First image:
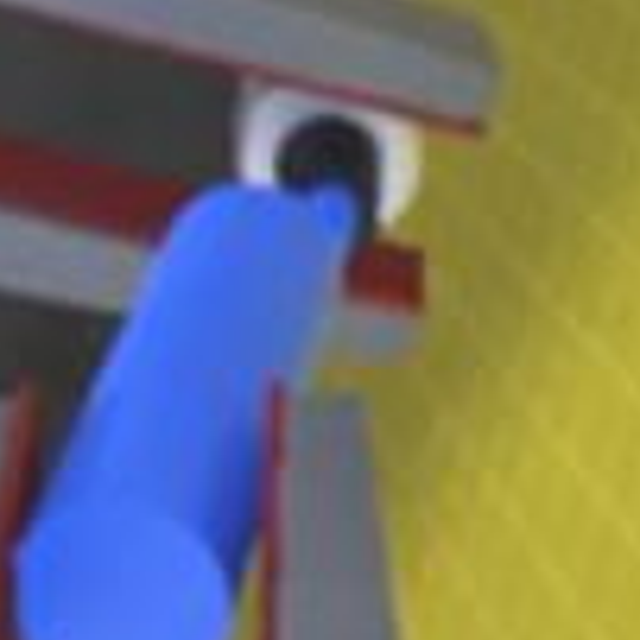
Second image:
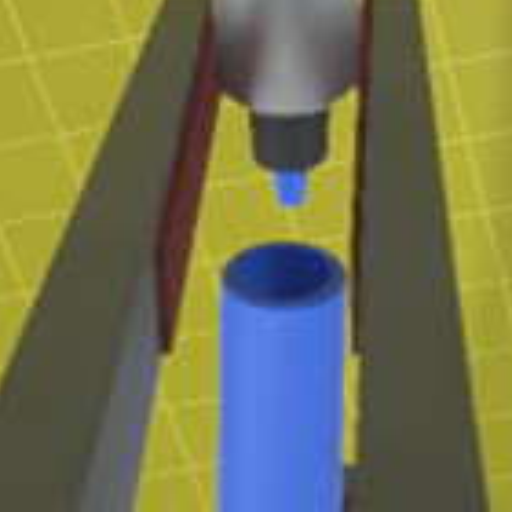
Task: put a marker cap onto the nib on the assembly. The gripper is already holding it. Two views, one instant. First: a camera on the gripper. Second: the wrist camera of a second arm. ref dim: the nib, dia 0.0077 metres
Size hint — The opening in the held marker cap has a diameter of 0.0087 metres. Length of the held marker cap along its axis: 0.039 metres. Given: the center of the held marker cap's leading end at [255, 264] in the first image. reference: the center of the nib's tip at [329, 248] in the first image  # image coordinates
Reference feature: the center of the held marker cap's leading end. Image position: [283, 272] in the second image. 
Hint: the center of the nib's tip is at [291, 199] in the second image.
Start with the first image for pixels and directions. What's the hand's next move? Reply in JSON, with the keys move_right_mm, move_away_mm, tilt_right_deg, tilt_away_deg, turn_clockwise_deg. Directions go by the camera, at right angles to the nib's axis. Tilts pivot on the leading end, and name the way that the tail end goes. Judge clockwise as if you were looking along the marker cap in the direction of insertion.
{"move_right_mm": 4.7, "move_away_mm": 0.8, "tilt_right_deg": 9, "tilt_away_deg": 1, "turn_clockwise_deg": 0}

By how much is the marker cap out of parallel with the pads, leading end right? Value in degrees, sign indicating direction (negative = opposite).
9
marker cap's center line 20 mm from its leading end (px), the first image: [193, 416]
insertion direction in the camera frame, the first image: [-0.02, -0.28, 0.96]
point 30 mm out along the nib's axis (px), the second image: [297, 460]
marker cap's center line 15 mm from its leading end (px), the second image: [280, 424]
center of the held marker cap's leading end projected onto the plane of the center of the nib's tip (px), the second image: [282, 233]
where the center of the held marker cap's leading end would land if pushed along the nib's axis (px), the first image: [256, 235]
